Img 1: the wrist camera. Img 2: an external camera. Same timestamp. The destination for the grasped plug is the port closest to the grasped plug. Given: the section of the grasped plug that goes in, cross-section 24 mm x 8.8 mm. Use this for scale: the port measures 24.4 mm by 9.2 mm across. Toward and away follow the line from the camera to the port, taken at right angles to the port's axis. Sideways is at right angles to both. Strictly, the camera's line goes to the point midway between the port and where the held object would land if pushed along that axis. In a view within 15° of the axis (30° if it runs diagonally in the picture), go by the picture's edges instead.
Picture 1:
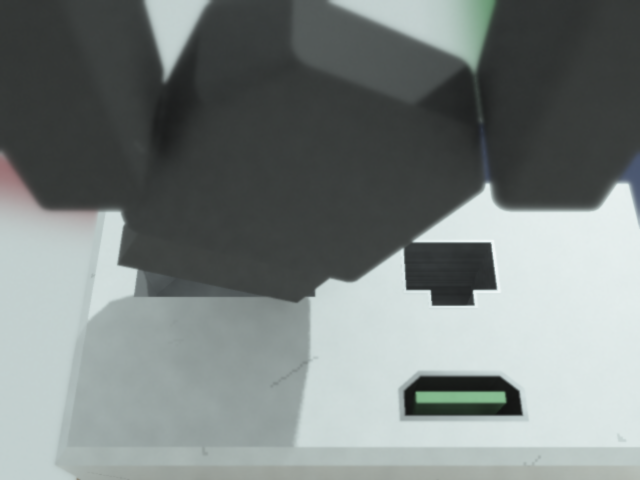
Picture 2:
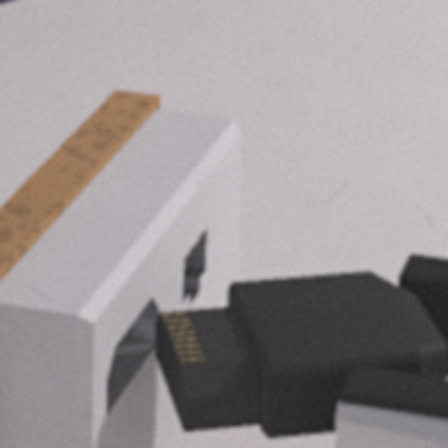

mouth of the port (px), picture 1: [226, 266]
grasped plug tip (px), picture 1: [214, 254]
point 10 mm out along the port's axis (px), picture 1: [217, 231]
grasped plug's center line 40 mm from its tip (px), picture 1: [385, 67]
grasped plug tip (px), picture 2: [168, 365]
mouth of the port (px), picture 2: [133, 349]
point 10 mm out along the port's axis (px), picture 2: [196, 359]
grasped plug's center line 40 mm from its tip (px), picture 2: [423, 341]
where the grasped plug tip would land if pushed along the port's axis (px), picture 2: [132, 359]
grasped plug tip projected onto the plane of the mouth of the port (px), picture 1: [219, 274]

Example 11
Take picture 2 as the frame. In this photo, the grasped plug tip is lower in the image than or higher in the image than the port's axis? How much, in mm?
lower, 1.5 mm

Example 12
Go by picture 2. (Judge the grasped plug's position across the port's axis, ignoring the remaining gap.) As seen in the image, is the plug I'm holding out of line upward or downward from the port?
downward

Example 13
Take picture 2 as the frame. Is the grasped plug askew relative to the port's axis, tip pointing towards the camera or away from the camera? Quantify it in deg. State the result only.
towards, 25.6°
